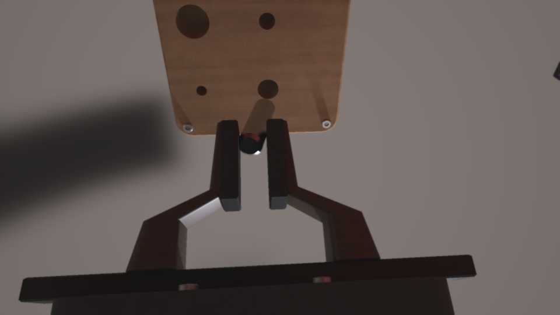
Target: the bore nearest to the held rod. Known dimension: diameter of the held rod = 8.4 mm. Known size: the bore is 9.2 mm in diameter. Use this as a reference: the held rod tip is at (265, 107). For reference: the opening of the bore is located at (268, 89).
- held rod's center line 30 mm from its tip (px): (250, 143)
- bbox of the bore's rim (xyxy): [257, 79, 278, 98]
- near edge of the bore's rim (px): (267, 79)
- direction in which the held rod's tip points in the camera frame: [0.12, -0.51, 0.85]
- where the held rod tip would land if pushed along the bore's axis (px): (263, 89)
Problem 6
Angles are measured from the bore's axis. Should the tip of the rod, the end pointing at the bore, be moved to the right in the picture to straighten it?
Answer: No
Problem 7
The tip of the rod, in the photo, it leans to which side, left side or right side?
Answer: right
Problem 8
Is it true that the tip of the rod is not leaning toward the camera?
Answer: Yes
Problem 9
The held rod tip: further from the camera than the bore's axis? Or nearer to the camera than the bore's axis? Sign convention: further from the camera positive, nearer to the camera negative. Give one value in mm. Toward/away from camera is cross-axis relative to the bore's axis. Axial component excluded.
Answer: -0.2
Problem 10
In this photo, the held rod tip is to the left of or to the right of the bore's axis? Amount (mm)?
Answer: left, 1.9 mm
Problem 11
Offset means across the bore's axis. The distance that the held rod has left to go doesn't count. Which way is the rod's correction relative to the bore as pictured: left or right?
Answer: Right
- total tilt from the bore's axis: 12 deg
